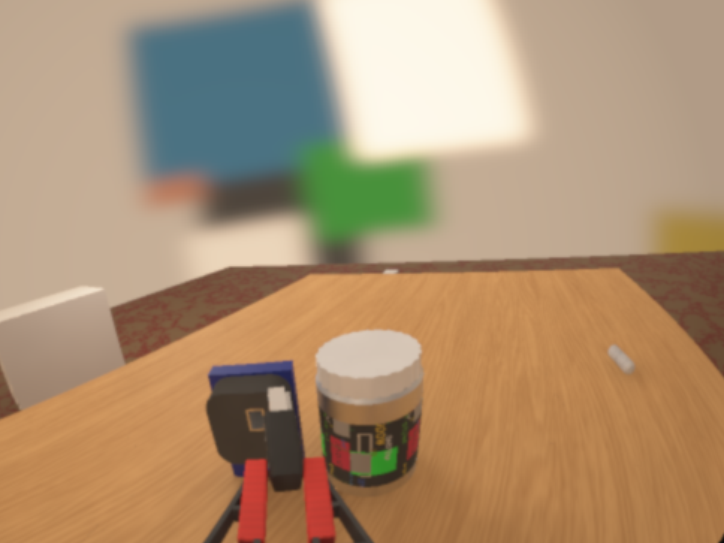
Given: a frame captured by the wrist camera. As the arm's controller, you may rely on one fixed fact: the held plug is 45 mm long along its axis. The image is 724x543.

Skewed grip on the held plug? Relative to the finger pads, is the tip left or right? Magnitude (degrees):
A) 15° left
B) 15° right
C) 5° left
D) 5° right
C
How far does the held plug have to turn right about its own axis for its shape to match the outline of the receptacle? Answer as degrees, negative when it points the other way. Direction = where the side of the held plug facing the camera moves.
-6
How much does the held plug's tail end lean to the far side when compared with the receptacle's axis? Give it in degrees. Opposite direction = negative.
8
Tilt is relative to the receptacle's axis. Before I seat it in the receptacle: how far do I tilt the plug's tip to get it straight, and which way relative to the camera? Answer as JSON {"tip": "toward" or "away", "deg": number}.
{"tip": "away", "deg": 8}
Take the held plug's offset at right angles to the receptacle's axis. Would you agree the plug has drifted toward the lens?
Yes
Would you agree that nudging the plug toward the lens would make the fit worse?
Yes
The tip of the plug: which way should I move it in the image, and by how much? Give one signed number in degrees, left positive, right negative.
-12°
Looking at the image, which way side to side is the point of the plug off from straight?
Left
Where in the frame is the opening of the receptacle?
(256, 420)
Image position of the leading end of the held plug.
(276, 396)
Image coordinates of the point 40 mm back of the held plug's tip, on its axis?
(286, 471)
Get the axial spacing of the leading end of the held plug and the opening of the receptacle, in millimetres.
16.6 mm
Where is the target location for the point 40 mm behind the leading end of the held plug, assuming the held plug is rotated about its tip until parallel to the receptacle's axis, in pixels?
(264, 459)
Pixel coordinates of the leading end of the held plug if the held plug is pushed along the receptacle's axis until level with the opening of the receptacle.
(279, 378)
